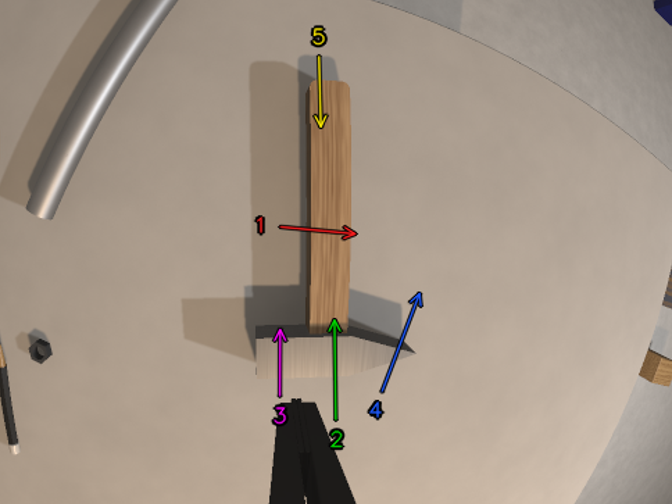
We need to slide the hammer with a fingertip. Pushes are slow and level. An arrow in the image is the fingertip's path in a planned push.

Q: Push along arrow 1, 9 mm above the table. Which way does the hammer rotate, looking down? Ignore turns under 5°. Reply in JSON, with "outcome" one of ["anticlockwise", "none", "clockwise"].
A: {"outcome": "clockwise"}
